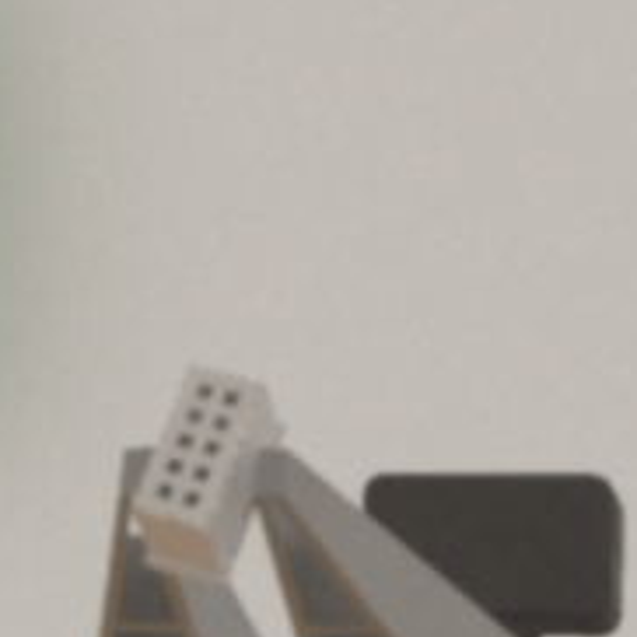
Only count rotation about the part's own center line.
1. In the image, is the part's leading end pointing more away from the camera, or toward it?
toward

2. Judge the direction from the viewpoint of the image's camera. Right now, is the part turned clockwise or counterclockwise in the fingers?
clockwise

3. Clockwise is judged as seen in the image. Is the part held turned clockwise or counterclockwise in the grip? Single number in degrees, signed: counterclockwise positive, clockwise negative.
-15
